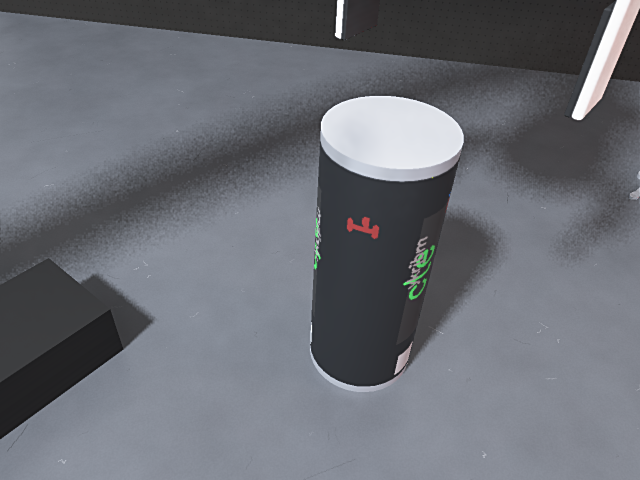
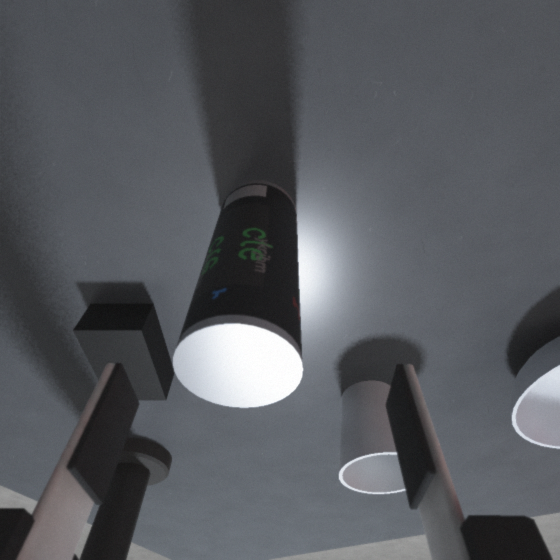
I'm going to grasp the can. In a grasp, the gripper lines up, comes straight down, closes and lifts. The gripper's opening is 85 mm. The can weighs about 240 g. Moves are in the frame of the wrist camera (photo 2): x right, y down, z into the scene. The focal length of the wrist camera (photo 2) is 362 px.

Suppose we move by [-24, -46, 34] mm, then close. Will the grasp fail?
Yes

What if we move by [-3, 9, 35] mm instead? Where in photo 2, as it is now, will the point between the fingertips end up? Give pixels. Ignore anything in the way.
[256, 380]

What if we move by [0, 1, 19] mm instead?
[262, 372]
